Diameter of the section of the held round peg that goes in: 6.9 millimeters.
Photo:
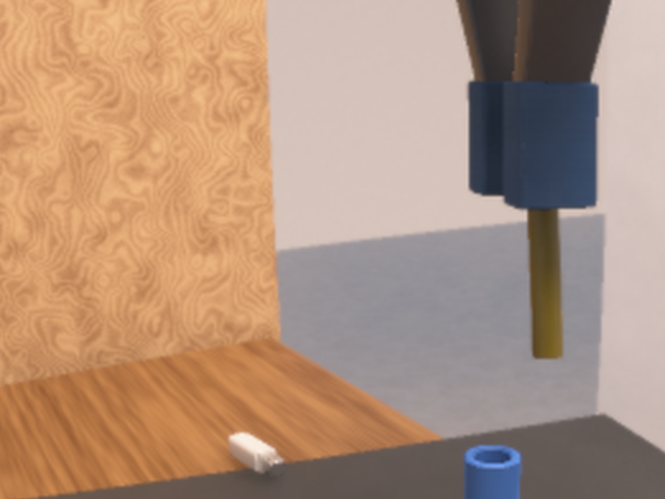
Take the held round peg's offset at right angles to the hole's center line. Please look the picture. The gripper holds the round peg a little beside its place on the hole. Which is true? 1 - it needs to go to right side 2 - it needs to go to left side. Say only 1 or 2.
2

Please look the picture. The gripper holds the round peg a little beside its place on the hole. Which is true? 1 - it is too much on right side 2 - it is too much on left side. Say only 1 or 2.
1

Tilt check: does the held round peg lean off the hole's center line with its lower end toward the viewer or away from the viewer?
Toward

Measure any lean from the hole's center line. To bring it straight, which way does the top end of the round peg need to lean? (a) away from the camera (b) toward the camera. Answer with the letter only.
b
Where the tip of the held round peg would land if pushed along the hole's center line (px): [543, 456]
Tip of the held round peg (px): [547, 356]
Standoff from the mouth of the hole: 23.4 mm

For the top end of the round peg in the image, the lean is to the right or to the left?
left

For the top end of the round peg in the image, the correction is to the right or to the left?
right
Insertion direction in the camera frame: [0.02, 0.95, 0.32]
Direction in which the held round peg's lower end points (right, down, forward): [0.05, 0.98, 0.17]
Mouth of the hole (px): [492, 455]
